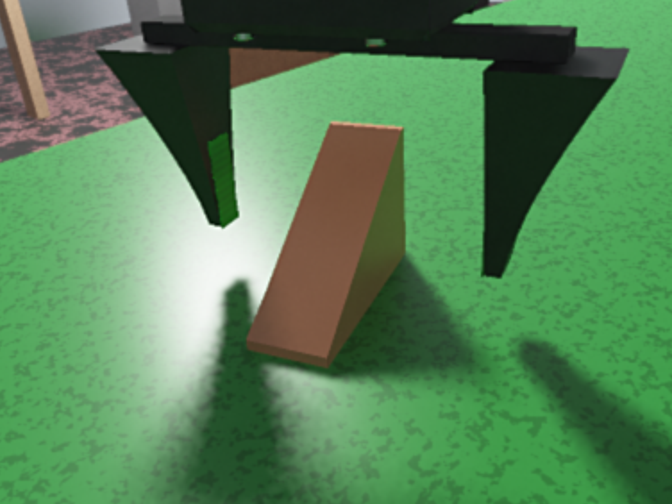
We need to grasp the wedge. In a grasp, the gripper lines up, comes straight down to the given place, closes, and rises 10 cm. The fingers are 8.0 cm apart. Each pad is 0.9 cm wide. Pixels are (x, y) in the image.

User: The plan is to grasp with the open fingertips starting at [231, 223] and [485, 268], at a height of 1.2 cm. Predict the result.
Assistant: It's held firmly, and lifts cleanly.
